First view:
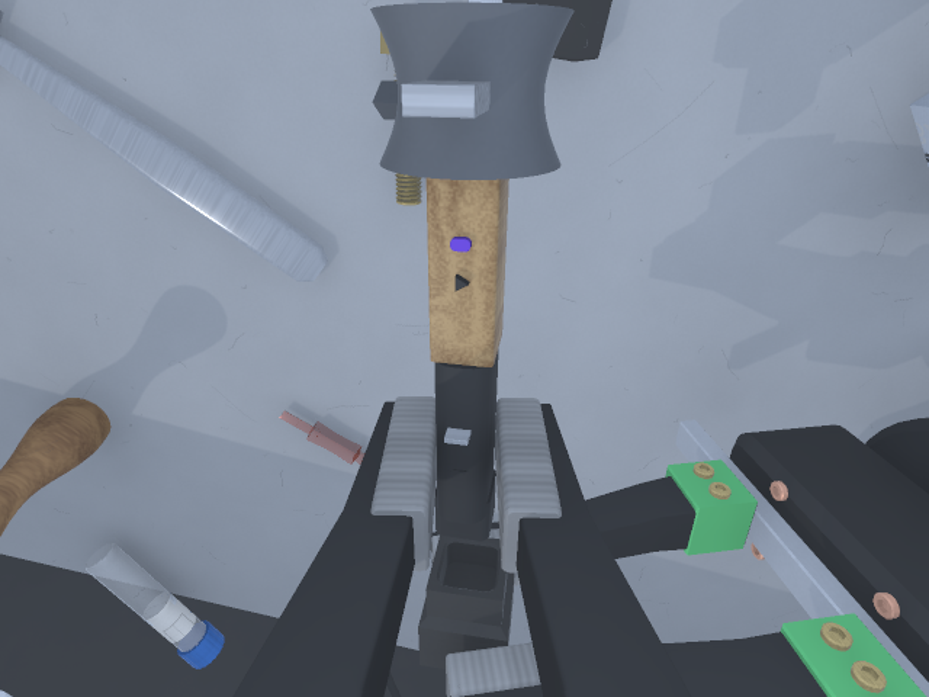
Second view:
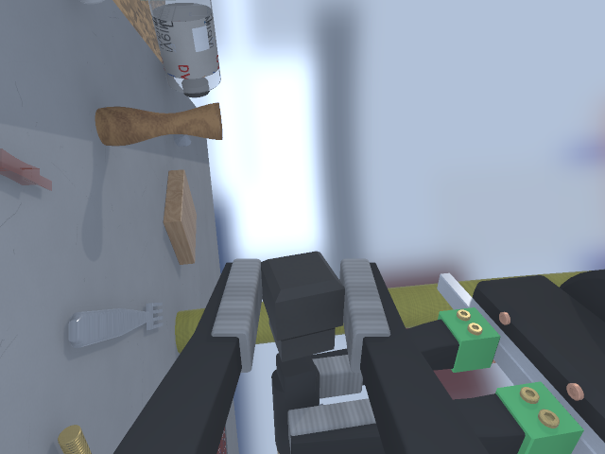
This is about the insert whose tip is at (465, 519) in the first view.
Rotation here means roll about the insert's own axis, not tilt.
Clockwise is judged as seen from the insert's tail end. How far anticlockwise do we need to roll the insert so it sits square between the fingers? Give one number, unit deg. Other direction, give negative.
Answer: 9.8
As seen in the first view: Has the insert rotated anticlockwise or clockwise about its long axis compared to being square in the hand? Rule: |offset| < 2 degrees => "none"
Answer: Clockwise
